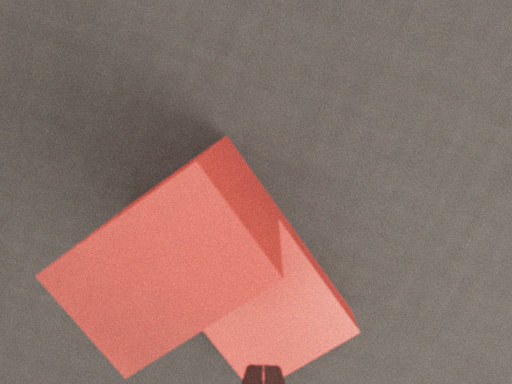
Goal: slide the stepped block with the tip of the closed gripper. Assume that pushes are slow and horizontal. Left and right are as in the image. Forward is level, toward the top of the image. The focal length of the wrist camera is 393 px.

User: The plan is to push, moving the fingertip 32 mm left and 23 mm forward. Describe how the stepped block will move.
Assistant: It slides, and turns clockwise by about 20° (seen from above).

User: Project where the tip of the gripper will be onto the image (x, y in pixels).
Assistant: [154, 298]
